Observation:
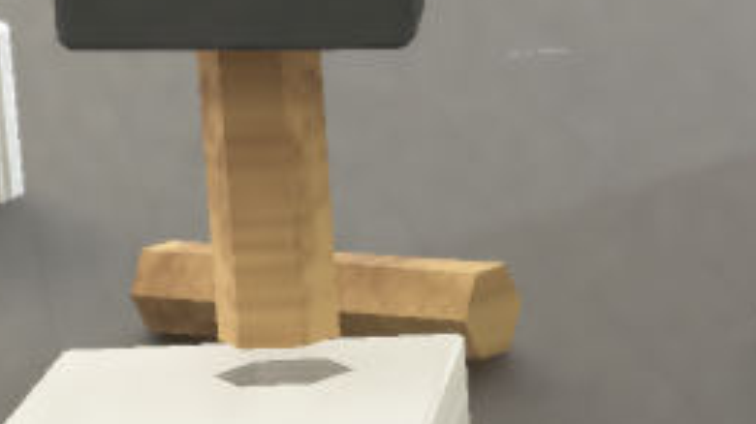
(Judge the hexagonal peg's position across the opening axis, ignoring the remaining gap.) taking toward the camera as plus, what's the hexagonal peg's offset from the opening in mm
-1.5 mm
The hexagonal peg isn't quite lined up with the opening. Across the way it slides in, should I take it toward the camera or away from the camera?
toward
